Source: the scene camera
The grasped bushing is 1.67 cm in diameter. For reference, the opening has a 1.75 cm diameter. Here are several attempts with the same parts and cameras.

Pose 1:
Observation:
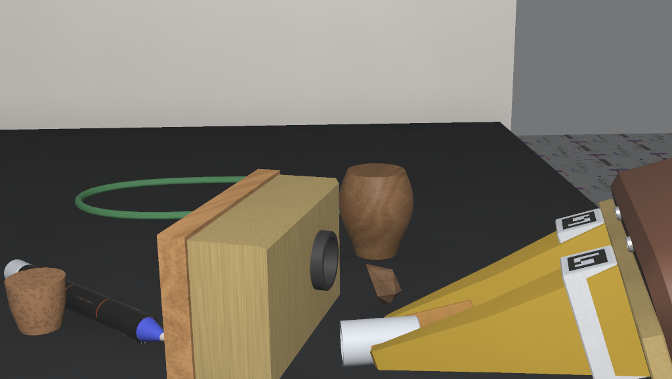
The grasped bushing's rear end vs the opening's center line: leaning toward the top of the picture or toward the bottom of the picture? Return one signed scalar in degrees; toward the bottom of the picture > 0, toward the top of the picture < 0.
-10
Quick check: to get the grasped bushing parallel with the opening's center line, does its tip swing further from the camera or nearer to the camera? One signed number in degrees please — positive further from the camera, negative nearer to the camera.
+18

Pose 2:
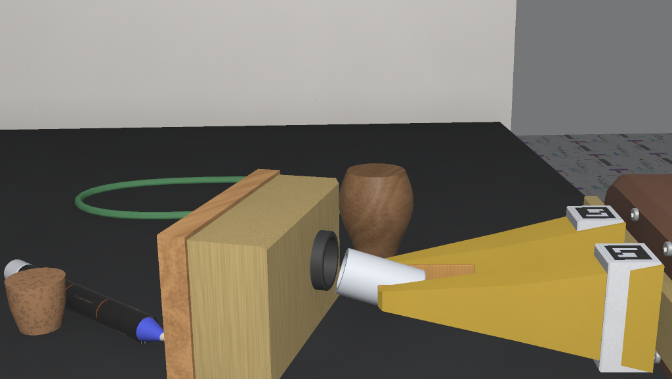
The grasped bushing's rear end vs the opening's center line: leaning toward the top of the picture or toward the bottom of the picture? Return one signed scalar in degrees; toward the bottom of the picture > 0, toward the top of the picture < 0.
+11
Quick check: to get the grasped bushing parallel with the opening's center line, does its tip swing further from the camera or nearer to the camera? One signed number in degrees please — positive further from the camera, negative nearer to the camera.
+20

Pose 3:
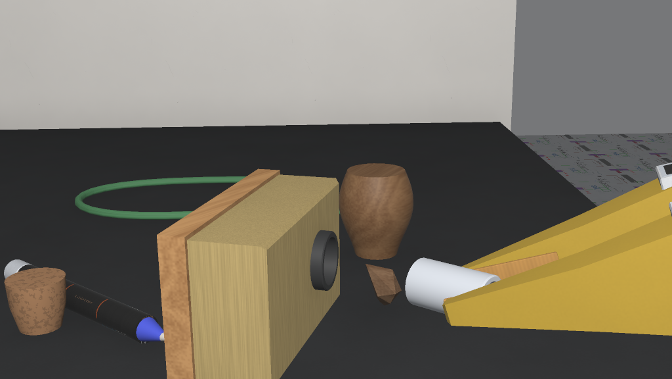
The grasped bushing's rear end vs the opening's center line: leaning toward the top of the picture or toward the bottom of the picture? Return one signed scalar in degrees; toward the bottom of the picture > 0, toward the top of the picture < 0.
+8
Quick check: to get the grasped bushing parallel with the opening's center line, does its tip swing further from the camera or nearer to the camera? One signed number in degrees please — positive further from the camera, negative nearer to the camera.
-25

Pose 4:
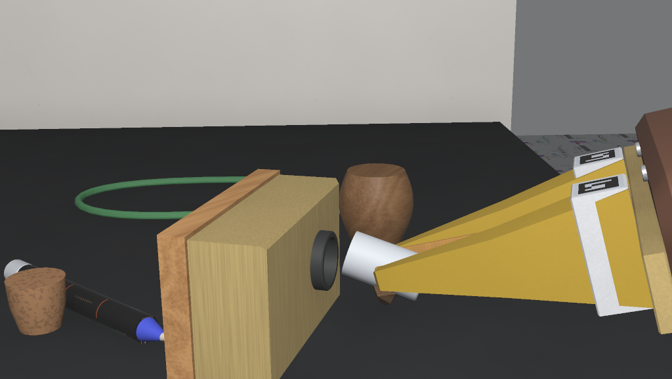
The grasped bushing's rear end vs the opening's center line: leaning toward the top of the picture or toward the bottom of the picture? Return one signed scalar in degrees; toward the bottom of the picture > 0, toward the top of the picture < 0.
+15
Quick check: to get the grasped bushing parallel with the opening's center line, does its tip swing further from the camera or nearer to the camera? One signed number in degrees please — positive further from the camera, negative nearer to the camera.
+9

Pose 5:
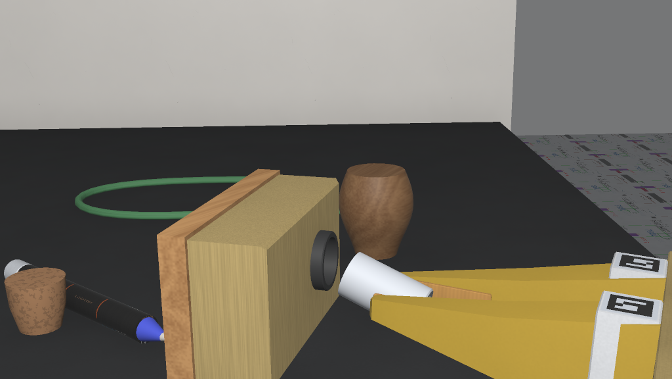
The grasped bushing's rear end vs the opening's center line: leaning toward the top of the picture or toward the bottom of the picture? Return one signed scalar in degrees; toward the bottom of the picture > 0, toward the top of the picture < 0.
+22

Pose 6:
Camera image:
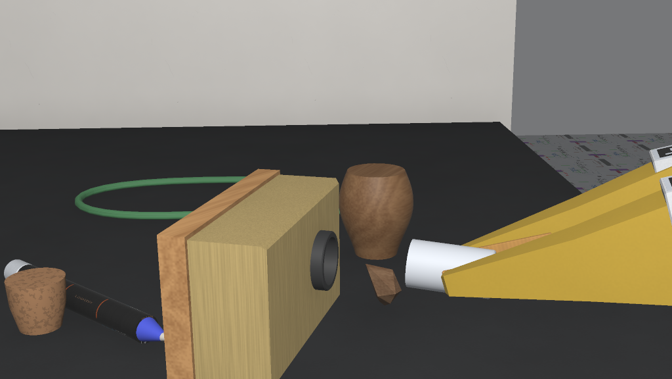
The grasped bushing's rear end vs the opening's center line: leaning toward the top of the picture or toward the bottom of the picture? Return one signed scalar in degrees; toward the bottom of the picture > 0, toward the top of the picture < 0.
+3
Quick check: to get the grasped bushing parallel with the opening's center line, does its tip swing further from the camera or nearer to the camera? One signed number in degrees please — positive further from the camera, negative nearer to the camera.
+1

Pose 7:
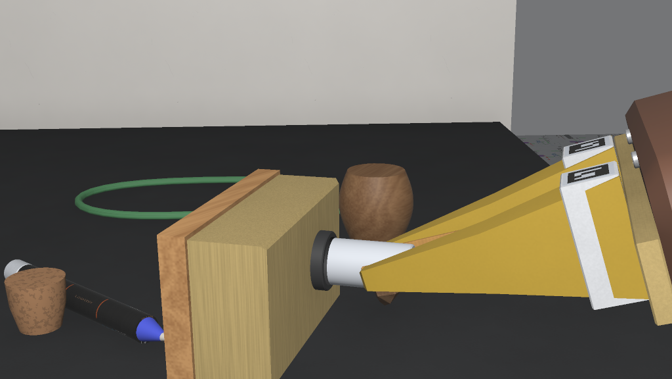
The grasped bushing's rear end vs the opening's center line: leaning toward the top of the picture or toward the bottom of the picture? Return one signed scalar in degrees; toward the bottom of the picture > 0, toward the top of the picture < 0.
0
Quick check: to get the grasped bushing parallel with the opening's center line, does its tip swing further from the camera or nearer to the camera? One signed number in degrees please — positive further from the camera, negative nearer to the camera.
0

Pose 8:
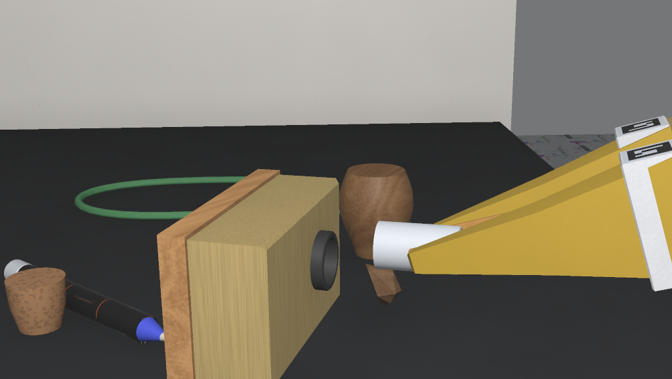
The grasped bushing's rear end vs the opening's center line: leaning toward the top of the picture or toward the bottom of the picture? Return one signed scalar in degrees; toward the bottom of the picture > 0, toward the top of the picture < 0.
-1
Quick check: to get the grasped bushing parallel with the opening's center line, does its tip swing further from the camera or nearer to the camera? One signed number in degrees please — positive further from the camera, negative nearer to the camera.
+1
